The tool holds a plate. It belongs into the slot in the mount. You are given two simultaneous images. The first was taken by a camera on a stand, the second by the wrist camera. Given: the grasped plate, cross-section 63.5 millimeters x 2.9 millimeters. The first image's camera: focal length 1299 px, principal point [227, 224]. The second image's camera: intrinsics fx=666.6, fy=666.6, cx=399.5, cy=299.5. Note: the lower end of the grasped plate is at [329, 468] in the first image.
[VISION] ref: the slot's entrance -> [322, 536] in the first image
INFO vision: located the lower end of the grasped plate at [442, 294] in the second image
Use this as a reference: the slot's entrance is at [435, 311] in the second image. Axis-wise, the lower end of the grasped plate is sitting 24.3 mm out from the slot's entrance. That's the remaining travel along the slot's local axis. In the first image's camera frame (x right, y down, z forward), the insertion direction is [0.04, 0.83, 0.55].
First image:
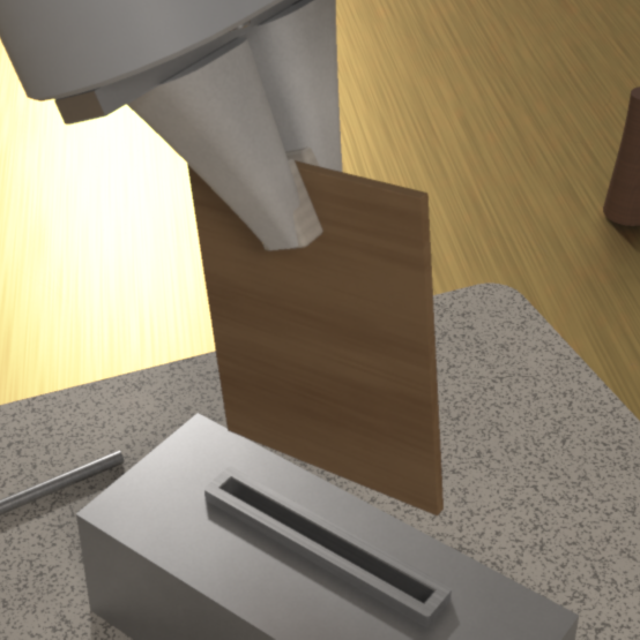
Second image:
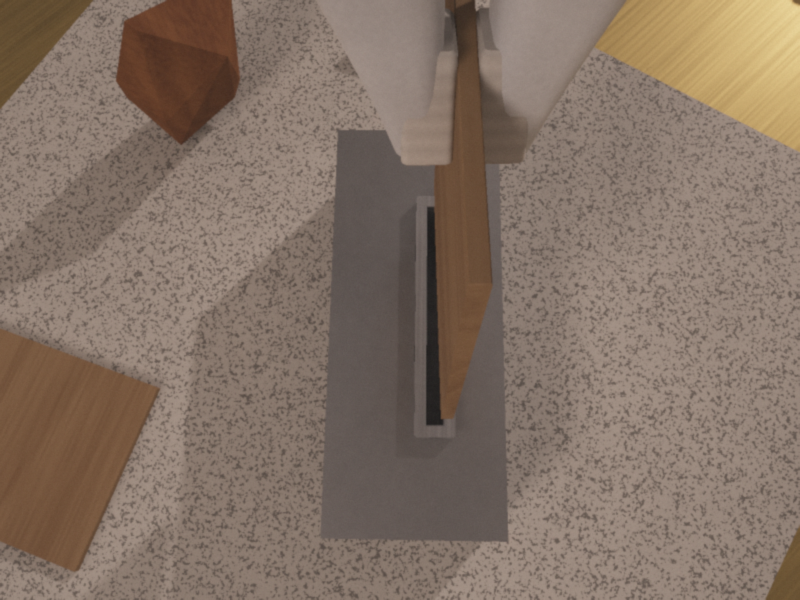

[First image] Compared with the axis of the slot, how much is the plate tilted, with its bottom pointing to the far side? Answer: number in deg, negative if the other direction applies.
-3

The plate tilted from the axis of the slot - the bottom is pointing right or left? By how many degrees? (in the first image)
5 degrees right

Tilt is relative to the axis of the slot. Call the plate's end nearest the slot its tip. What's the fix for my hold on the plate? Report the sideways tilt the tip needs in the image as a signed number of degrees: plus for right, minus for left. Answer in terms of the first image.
-5°

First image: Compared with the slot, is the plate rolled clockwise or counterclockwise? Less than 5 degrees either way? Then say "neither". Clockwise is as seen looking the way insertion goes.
neither

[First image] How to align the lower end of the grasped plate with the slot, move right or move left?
Left

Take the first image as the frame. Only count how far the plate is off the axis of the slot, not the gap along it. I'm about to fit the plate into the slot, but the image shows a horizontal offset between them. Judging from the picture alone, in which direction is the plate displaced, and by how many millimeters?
Right, 1.9 mm.

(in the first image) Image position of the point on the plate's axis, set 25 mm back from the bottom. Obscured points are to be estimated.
[321, 389]

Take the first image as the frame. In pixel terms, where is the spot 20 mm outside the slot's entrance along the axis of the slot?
[322, 481]

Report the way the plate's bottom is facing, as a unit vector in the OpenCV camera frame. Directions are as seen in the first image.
[0.12, 0.86, 0.50]

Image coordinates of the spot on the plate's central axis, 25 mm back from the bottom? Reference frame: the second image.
[447, 254]

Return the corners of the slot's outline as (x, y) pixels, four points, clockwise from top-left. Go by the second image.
[427, 205], [443, 206], [443, 425], [425, 425]

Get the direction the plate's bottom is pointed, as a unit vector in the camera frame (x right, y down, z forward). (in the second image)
[0.02, 0.35, 0.94]

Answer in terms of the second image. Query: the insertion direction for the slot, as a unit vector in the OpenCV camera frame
[0.02, 0.25, 0.97]

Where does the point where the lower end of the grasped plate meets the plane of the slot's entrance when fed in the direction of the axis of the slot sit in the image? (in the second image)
[439, 316]

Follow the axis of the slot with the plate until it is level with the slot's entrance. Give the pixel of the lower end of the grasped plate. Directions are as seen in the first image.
[329, 536]

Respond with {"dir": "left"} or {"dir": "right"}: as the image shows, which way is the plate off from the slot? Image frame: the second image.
{"dir": "right"}
